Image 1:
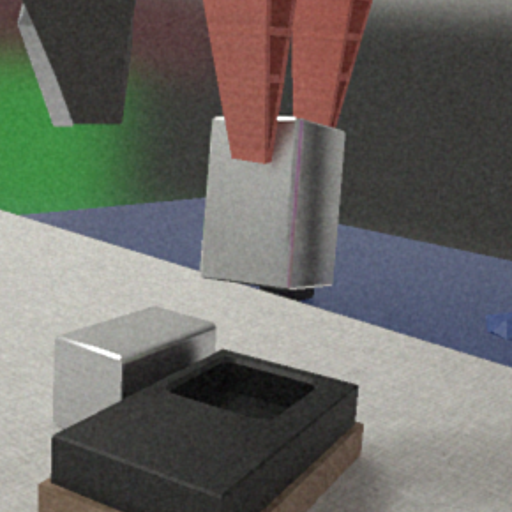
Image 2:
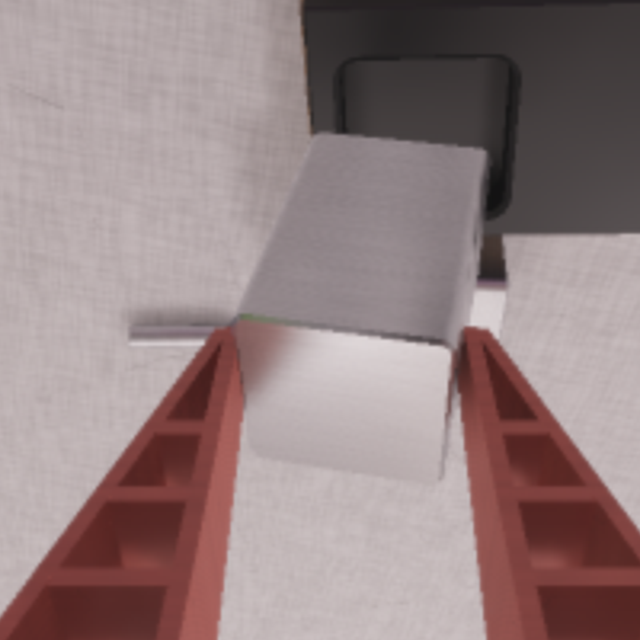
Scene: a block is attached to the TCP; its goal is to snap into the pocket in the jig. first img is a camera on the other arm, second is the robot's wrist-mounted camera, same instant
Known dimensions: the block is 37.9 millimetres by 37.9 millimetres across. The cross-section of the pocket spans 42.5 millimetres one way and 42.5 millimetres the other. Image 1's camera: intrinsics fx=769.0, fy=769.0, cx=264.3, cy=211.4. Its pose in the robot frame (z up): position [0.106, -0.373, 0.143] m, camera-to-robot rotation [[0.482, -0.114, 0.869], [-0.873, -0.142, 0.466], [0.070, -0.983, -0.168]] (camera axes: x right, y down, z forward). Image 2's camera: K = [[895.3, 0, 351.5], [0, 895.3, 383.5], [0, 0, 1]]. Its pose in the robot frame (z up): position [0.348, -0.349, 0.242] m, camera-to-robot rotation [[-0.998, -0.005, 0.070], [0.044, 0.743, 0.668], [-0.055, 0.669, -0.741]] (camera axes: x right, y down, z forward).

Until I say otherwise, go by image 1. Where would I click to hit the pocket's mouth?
(244, 385)
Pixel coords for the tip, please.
(267, 281)
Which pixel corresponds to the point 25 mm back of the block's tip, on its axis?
(272, 214)
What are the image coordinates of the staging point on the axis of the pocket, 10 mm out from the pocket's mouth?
(245, 359)
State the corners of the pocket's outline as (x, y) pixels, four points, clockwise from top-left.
(164, 388), (225, 356), (319, 381), (266, 420)
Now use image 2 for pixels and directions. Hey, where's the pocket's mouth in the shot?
(425, 143)
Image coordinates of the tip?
(397, 214)
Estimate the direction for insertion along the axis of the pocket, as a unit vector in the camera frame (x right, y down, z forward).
[0.06, -0.67, 0.74]
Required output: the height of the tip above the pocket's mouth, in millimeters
39.5
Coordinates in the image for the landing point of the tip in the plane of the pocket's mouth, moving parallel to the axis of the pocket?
(400, 132)
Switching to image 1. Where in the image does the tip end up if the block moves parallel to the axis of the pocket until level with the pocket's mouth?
(260, 382)
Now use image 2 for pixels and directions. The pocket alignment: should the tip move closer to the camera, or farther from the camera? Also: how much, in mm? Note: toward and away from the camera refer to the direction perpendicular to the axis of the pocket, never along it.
3.3 mm farther
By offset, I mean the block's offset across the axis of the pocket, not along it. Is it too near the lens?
Yes
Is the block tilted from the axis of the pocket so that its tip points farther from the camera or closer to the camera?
Closer
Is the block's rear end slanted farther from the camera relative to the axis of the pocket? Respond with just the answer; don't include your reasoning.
Yes
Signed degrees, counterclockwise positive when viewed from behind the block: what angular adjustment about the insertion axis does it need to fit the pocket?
+2
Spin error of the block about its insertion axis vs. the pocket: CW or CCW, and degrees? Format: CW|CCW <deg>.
CW 2
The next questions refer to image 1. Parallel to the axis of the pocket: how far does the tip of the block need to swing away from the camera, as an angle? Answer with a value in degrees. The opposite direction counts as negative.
9
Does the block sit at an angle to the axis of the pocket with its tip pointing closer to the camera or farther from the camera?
Closer
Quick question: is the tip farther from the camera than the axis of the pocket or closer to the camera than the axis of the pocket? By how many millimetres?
4.0 mm farther
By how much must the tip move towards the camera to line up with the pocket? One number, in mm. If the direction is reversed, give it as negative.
4.0
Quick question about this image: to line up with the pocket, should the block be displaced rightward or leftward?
It should be displaced leftward.
